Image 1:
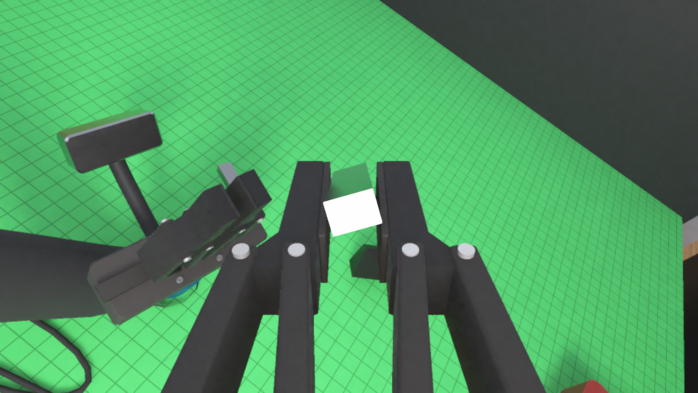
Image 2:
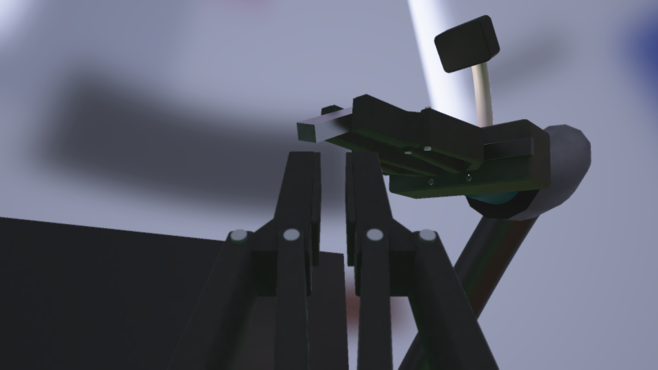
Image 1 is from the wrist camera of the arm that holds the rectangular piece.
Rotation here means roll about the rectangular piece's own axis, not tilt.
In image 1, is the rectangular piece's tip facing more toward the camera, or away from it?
Away
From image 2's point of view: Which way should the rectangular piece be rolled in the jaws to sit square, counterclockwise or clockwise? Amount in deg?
16 degrees counterclockwise
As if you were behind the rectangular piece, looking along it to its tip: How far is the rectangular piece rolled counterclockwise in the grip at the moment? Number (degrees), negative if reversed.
16
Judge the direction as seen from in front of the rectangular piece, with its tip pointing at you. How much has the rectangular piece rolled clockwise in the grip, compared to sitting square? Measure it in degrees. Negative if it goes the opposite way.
16
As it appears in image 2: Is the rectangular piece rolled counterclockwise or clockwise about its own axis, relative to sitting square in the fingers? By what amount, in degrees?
16 degrees clockwise
